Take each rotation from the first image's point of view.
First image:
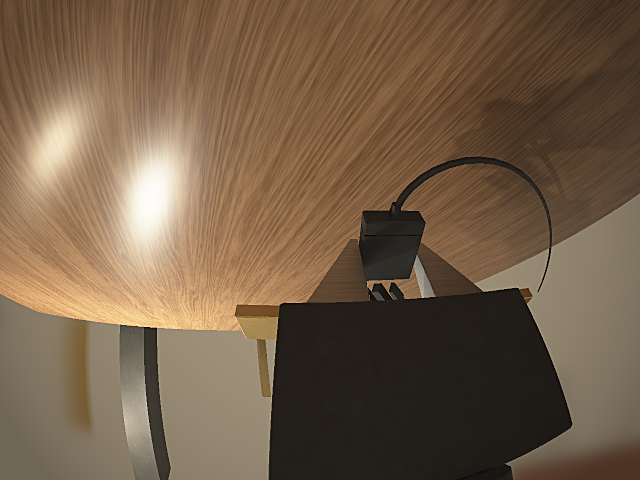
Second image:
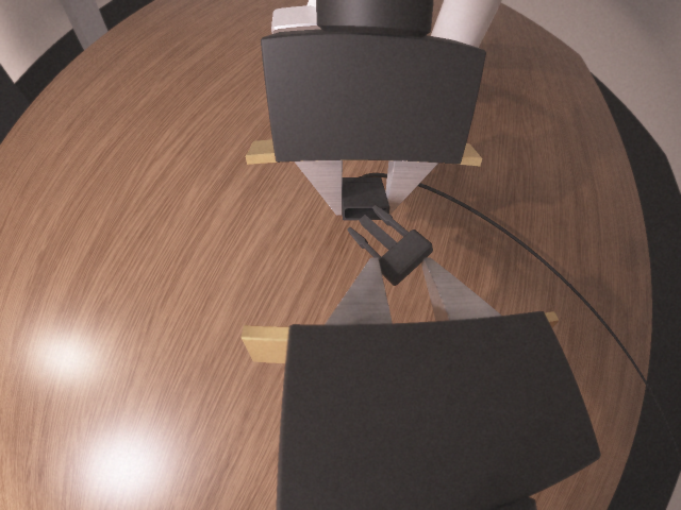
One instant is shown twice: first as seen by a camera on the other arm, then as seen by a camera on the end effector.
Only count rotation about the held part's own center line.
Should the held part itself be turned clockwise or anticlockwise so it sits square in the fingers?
Anticlockwise

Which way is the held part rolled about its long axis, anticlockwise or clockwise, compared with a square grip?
Clockwise
